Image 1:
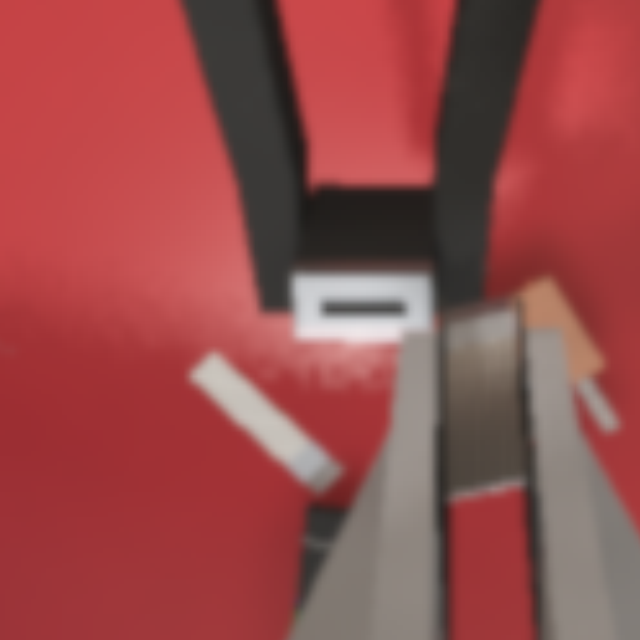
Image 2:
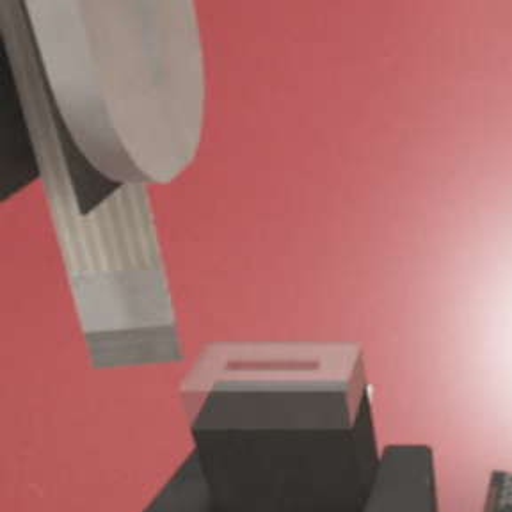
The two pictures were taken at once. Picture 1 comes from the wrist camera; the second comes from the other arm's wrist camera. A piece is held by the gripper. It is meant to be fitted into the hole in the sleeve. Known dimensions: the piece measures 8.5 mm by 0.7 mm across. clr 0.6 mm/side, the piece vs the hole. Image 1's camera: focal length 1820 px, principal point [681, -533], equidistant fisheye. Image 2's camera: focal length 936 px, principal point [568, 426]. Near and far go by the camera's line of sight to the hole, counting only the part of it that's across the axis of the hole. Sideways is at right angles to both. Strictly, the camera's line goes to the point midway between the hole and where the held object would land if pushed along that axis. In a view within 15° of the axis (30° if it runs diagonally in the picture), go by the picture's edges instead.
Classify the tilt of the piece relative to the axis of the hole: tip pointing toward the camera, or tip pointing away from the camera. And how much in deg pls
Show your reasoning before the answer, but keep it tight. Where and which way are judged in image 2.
Tip at [138, 363]
10 mm back along its center line: [116, 270]
If it were straight, that would be at [109, 275]
The difference has a component of 4.8 px away from the camera
At about 4.51 px/mm, that's 4.8 / 4.51 = 1.1 mm
Its tail end leans asin(1.1 / 10) = 6° that way, so its tip points toward the camera
Final answer: 6 degrees toward
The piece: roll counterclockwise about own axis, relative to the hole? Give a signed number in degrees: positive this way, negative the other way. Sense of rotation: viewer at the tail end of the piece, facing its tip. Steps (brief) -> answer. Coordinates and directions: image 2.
Across its tip, its midline runs from [94, 367] to [182, 358]
Matched to the hole, that would run from [97, 362] to [180, 363]
So it's rolled about 15° counterclockwise
Final answer: 15
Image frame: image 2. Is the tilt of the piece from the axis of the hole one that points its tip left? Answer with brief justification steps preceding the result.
Tip at [138, 363]
10 mm back along its center line: [116, 270]
If it were straight, that would be at [109, 275]
The difference has a component of 6.7 px right
At about 11.34 px/mm, that's 6.7 / 11.34 = 0.6 mm
Its tail end leans asin(0.6 / 10) = 3° that way, so its tip points left
Final answer: yes
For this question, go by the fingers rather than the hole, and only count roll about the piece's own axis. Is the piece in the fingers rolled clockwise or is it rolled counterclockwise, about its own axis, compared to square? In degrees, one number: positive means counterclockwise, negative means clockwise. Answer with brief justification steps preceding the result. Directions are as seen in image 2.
Across its tip, its midline runs from [94, 367] to [182, 358]
Square in the fingers, that would run from [97, 362] to [180, 363]
So it's rolled about 15° counterclockwise
Final answer: 15
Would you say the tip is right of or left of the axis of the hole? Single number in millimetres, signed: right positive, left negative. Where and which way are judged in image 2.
-12.4
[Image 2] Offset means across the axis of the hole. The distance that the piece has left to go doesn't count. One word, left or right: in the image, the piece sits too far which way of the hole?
left
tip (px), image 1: [477, 305]
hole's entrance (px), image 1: [363, 308]
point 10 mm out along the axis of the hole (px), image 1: [359, 338]
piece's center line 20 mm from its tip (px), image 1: [480, 387]
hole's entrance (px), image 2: [272, 363]
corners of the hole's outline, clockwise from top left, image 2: [228, 358], [320, 358], [316, 368], [222, 368]
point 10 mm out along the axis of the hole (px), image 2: [252, 275]
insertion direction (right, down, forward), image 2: [0.00, 0.80, 0.60]
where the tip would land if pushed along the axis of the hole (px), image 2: [139, 365]
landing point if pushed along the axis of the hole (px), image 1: [477, 304]
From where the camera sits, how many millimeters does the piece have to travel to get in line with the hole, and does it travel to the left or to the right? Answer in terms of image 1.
13.4 mm, to the left
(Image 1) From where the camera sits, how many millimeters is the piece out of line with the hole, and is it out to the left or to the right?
13.4 mm, to the right
